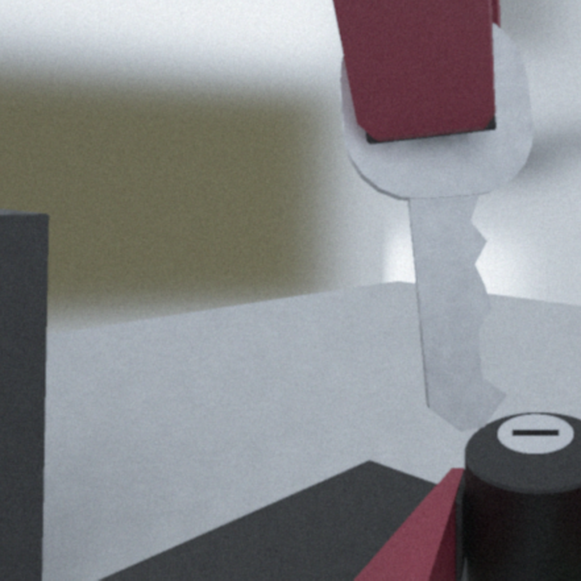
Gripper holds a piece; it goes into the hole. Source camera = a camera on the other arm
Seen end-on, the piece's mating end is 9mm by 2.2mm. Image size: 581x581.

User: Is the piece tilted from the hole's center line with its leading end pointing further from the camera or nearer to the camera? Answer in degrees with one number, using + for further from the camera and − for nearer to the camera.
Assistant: -15
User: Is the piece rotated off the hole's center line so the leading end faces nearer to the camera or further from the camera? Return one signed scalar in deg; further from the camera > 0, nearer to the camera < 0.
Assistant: -15
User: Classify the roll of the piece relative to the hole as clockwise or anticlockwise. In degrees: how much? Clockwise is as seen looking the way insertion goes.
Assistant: 19° anticlockwise
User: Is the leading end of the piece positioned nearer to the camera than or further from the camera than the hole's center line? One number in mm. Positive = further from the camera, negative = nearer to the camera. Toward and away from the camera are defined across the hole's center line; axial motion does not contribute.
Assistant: -52.8
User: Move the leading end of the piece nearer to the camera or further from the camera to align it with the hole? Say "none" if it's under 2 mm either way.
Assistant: further
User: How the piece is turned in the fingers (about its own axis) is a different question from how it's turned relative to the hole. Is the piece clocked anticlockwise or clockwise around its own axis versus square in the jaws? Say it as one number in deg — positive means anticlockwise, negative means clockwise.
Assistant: 19
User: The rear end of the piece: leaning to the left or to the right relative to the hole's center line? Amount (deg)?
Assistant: 6° left
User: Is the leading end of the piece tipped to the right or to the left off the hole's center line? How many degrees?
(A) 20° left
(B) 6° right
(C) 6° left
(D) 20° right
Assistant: B
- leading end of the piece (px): x=470, y=427
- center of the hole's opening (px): x=535, y=433
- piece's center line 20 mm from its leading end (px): x=452, y=250
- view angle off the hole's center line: 61°
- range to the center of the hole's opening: 14.1 cm
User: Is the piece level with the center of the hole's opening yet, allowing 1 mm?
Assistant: no
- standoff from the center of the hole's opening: 30.0 mm
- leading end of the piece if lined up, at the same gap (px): x=535, y=286
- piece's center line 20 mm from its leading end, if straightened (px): x=467, y=254
